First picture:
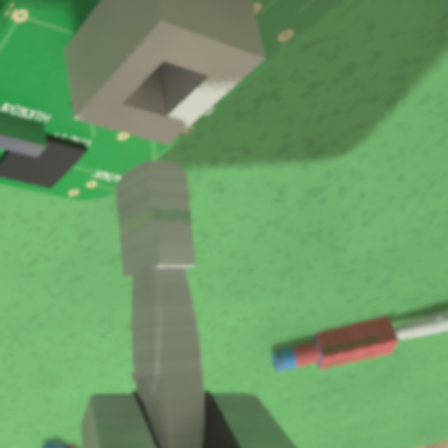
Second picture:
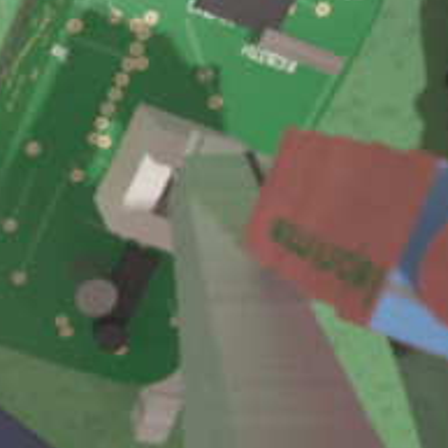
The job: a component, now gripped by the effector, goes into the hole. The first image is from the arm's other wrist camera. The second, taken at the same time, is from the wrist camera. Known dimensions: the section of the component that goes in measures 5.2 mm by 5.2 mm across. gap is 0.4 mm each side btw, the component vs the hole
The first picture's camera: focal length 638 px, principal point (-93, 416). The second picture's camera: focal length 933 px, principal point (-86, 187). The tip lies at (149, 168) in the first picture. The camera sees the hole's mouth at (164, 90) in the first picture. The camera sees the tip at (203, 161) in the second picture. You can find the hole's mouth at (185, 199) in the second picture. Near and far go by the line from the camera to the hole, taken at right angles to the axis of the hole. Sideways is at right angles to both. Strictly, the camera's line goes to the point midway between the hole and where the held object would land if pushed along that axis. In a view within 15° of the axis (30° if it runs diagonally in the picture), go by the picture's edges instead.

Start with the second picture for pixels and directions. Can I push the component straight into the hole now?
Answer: No. Swing the component's tail end 3 deg to the right and 15 deg toward the bottom of the picture, pivoting on its tip. Move the component 6.2 mm toward the bottom of the picture. Then push it straight in.
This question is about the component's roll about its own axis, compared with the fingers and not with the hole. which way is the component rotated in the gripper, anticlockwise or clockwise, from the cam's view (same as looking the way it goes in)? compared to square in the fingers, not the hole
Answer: clockwise
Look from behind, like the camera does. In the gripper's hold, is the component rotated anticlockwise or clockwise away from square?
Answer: It's rotated clockwise by 20 degrees.
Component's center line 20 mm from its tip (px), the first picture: (166, 349)
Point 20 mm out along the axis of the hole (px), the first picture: (197, 266)
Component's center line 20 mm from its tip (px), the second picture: (264, 186)
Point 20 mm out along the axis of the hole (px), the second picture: (244, 284)
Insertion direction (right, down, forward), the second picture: [0.00, -0.38, 0.93]
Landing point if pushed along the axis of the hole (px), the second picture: (191, 146)
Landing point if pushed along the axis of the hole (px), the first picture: (143, 132)
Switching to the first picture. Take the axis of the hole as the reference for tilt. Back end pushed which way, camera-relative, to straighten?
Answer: Toward the camera.
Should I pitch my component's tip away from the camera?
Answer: Yes.
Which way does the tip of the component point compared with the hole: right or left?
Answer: Right
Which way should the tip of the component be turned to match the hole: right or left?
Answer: Left
